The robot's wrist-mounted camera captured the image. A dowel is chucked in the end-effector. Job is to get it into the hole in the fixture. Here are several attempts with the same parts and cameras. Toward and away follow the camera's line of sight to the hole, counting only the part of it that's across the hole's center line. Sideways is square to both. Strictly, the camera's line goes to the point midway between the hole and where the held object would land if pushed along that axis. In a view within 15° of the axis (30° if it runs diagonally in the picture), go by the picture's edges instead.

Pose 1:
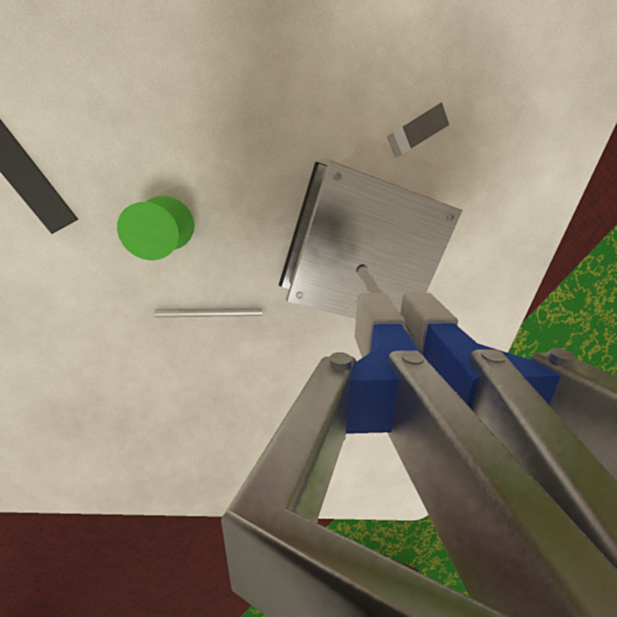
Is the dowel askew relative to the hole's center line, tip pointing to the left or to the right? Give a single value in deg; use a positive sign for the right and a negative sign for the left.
6.4

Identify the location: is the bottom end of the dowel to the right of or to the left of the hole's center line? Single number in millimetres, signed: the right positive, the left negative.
-6.6

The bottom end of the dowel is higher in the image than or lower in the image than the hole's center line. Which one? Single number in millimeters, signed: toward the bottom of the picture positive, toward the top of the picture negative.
-4.2

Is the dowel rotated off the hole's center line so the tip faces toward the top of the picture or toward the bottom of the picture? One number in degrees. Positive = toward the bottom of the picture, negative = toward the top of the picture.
-3.6

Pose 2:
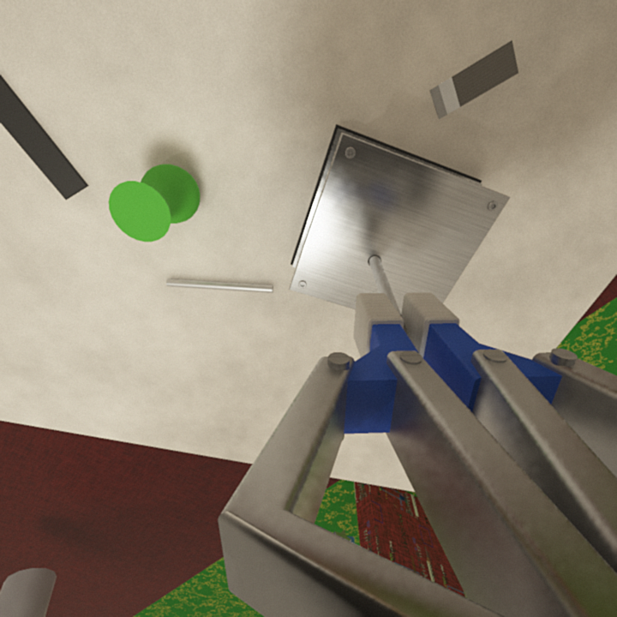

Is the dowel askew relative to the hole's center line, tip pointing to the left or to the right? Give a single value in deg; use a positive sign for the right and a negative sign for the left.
0.4

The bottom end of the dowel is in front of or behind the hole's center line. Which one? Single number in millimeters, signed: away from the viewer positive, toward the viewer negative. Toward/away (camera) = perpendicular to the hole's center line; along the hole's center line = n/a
-1.2

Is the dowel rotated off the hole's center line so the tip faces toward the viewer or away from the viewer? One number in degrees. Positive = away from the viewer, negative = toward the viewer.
1.2

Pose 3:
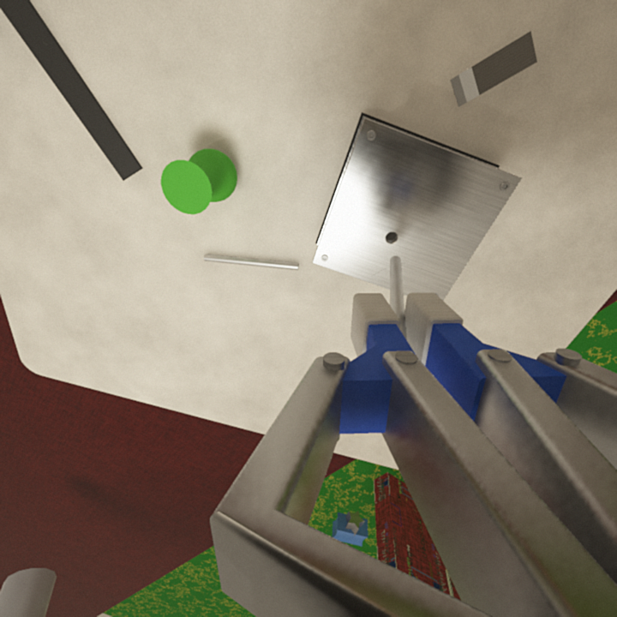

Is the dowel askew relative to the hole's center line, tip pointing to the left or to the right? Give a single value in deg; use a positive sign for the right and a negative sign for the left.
4.6

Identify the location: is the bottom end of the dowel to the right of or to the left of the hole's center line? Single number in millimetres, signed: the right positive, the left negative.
-1.1

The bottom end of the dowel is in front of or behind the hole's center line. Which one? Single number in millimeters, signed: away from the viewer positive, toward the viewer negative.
3.1

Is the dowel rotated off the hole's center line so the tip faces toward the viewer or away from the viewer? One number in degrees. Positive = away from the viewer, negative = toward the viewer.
1.9

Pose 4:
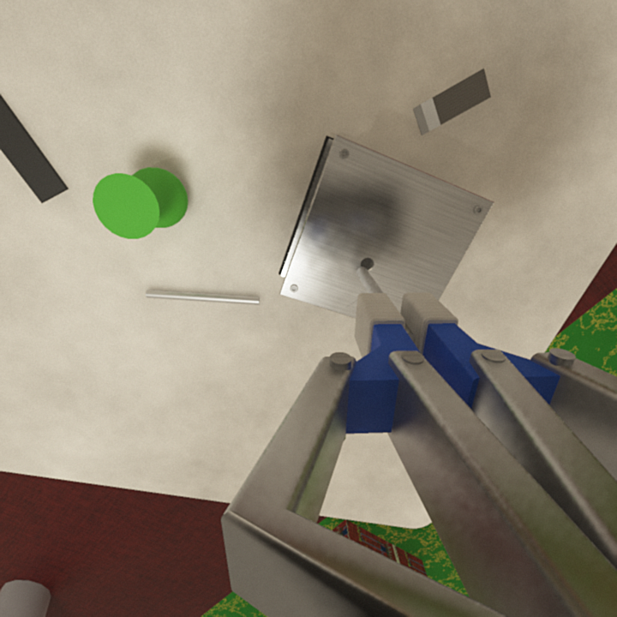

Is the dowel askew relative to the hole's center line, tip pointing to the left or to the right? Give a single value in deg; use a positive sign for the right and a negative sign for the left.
-0.4

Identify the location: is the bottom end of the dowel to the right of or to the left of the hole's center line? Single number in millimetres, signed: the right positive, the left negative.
-2.5

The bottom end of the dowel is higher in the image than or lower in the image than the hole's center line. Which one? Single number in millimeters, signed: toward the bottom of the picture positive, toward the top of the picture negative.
3.3

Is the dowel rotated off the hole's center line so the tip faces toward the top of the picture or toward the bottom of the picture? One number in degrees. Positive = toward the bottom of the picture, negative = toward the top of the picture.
0.0

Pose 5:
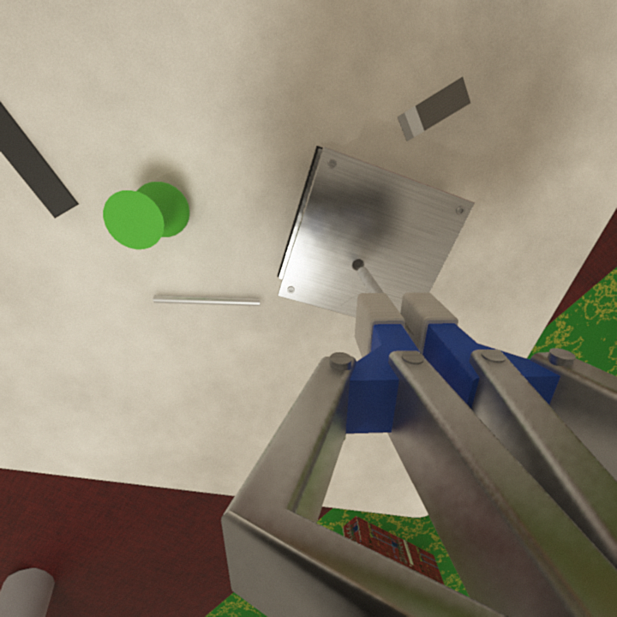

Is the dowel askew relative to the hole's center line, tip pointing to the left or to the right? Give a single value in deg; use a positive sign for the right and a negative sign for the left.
0.0

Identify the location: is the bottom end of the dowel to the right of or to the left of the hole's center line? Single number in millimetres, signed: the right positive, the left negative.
0.0

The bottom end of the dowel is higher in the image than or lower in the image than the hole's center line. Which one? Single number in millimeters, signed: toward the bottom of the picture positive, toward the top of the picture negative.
0.0

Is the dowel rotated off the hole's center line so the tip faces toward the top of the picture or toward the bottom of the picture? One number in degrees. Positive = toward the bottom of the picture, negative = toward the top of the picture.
0.0

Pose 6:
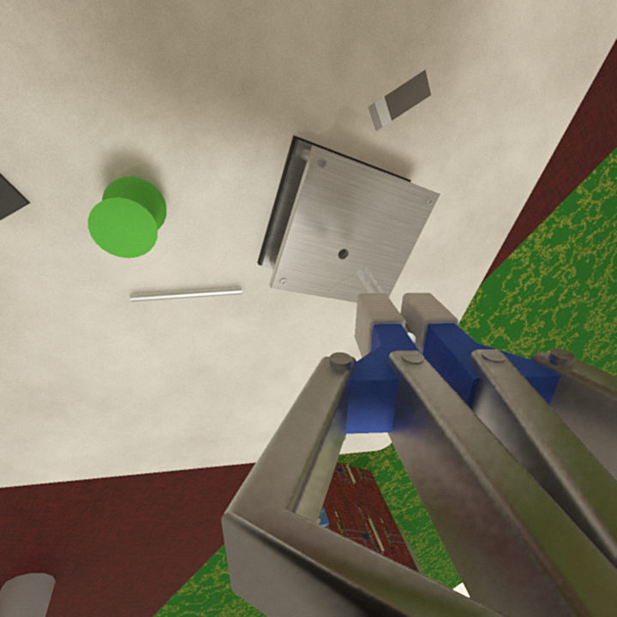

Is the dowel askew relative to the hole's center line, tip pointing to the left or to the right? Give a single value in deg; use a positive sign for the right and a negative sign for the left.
4.1

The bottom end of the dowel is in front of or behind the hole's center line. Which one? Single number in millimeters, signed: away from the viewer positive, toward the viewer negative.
-3.6

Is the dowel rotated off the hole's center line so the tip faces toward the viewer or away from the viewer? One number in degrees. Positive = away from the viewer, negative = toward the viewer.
15.4

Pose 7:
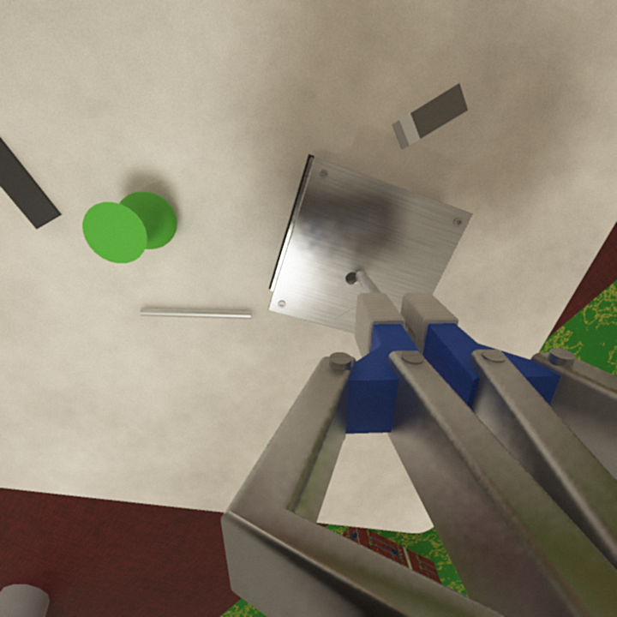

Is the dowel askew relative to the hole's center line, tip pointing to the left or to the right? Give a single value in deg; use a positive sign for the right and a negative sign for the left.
-1.3

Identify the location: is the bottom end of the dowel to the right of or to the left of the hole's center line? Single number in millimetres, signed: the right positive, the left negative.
4.3

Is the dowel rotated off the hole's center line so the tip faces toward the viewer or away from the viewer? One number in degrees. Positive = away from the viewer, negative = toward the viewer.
1.0

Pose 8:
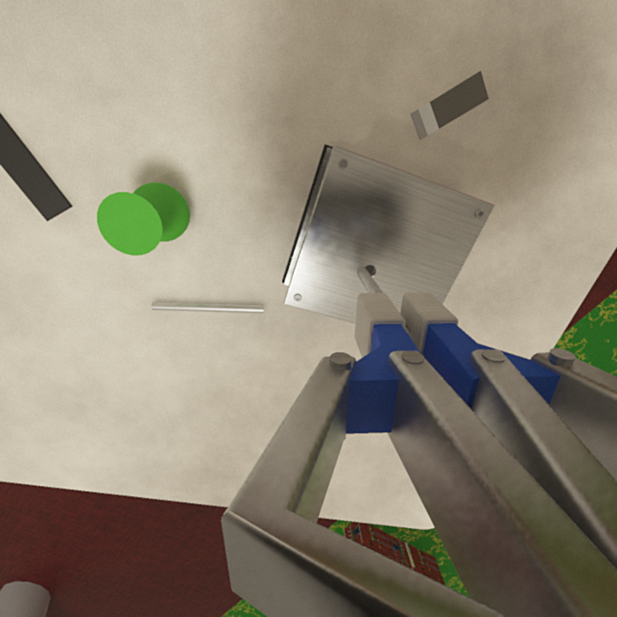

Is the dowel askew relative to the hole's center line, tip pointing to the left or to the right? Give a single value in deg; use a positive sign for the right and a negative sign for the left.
-0.4

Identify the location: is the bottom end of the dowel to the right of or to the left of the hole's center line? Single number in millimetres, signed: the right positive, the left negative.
-3.6

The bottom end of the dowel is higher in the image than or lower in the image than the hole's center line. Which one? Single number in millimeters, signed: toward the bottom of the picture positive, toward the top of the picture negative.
0.3

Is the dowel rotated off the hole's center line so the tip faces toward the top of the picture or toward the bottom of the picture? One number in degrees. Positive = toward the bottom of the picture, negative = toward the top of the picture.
0.2
